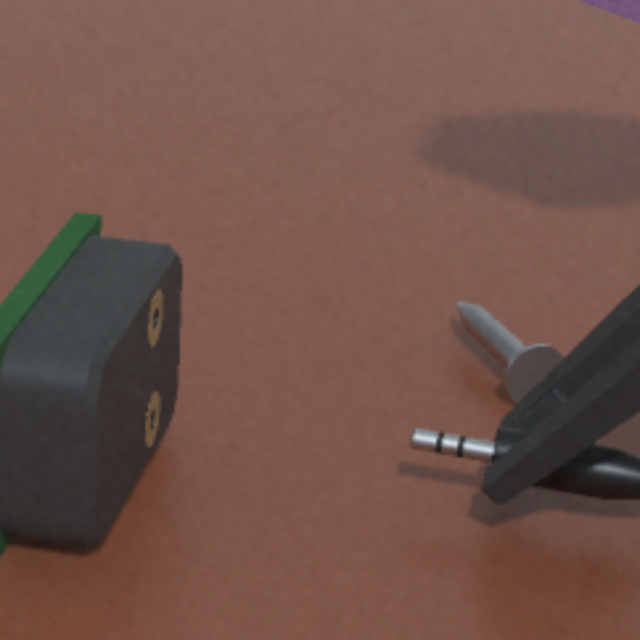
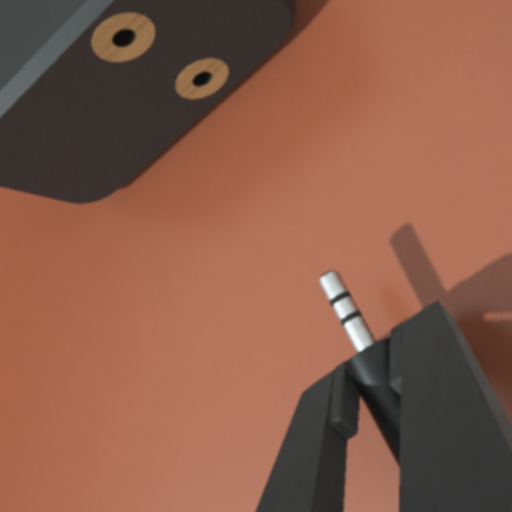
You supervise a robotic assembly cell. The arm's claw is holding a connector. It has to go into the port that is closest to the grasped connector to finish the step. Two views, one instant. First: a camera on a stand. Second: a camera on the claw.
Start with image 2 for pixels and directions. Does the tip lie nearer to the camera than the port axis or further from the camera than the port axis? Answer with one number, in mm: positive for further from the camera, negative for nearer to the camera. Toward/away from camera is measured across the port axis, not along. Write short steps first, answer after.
Image 2: tip at [326, 274], port at [202, 79]
Image 1: tip at [411, 438], port at [152, 419]
Let g be the gap along the axis, d the offset away from image 2's camera, and s the offset to the right in image 2
s ≈ 2.7 mm
In image 2 it looks 33.4 mm out along the axis: 0.81 g + 0.59 d - 0.01 s = 33.4
In image 1 it looks -2.7 mm across the axis (down is positive): 1.0 d - 0.06 s = -2.7
Solving: g = 43.1 mm, d = -2.5 mm
So: -2.5
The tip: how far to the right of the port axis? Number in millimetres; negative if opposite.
2.7
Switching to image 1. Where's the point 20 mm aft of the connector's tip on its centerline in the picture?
[533, 459]
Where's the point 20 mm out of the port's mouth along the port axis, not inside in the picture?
[268, 434]
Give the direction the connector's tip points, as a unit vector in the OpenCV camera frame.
[-0.95, -0.17, 0.28]
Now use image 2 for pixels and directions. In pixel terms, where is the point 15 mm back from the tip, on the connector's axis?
[372, 357]
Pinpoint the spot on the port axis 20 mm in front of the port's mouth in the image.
[251, 170]
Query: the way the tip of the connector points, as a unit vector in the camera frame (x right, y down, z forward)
[-0.48, -0.85, 0.21]
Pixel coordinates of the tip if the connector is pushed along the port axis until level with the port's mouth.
[211, 63]
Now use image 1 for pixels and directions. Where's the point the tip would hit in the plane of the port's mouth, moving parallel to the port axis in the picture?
[157, 404]
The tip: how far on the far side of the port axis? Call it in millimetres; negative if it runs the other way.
2.6
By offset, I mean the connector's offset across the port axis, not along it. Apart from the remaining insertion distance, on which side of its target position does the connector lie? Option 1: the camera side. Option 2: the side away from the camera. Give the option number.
2
